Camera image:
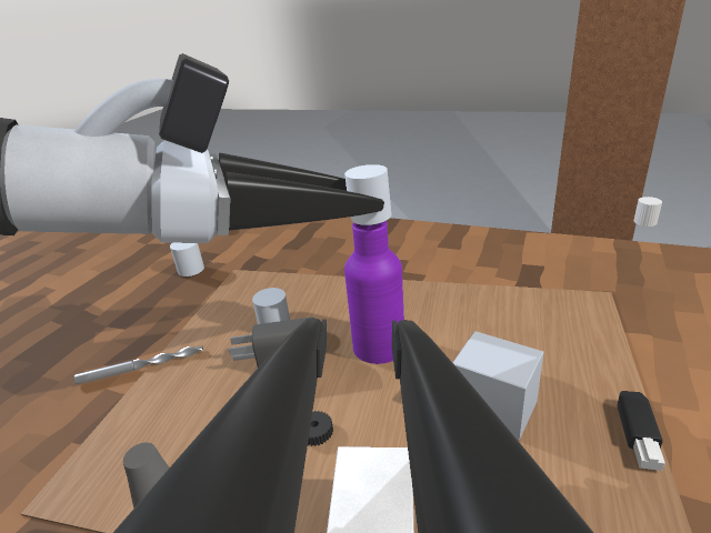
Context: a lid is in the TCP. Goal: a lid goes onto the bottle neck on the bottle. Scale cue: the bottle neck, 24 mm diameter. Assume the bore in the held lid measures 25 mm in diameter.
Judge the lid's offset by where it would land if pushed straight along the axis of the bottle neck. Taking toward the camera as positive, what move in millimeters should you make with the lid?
-4 mm

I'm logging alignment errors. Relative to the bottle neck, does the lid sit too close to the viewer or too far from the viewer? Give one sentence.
It sits too close to the viewer.

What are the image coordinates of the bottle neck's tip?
(369, 223)

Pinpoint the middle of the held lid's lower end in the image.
(371, 216)

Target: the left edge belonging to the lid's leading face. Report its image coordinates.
(350, 219)

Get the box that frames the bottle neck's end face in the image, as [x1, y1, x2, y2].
[352, 216, 386, 230]

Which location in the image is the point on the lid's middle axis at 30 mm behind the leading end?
(366, 173)

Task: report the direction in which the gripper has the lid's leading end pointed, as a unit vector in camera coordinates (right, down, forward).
[0.12, 0.87, 0.47]

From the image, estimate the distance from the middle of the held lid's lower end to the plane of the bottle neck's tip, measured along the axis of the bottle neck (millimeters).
7 mm

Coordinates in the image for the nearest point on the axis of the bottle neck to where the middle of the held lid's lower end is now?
(368, 214)

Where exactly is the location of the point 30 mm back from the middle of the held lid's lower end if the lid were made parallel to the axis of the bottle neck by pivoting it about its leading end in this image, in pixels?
(367, 174)

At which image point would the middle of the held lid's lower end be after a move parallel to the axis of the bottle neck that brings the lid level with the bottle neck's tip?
(371, 225)

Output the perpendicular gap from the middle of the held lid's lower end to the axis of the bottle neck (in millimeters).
4 mm
